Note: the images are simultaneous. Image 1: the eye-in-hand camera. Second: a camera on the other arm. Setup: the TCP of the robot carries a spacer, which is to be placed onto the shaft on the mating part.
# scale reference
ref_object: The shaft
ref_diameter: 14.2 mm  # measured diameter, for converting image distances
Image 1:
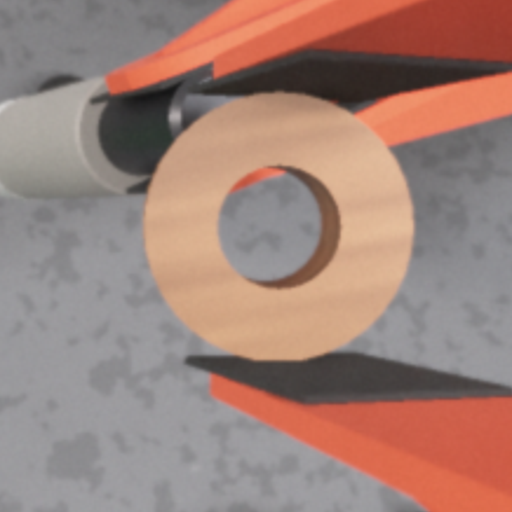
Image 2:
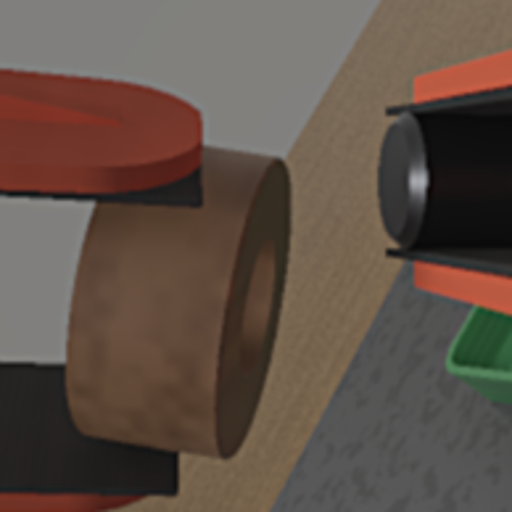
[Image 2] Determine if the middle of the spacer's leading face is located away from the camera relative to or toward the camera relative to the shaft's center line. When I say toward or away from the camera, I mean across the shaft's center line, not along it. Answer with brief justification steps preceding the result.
Image 2: leading end at (258, 307), shaft at (393, 180)
Image 1: leading end at (265, 224), shaft at (218, 119)
Let g be the gap along the axis, d the offset away from image 2's camera, and s the offset downward in image 2
s ≈ 13.2 mm
In image 2 it looks 13.9 mm out along the axis: 0.96 g + 0.29 d - 0.01 s = 13.9
In image 1 it looks 3.8 mm out along the axis: 0.47 g - 0.85 d + 0.25 s = 3.8
Solving: g = 12.7 mm, d = 6.4 mm
Final answer: Away
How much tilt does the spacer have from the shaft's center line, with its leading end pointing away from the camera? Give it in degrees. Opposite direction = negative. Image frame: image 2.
-22
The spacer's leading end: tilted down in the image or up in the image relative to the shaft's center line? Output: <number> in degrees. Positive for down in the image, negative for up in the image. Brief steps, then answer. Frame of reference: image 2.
Leading end at (258, 307)
10 mm back along its center line: (165, 292)
If it were straight, that would be at (162, 309)
The difference has a component of 15.6 px up in the image
At about 9.67 px/mm, that's 15.6 / 9.67 = 1.6 mm
Its back end leans asin(1.6 / 10) = 9° that way, so its leading end points down in the image
Final answer: 9
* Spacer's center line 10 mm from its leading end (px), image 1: (274, 226)
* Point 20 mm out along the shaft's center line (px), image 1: (293, 107)
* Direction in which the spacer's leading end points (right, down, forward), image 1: [-0.05, -0.02, 1.00]
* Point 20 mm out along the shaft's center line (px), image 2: (199, 177)
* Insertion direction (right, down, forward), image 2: [0.96, 0.01, 0.27]
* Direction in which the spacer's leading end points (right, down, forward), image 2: [0.98, 0.16, -0.10]
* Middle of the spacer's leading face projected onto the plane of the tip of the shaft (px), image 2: (376, 306)
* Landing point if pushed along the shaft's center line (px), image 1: (219, 224)
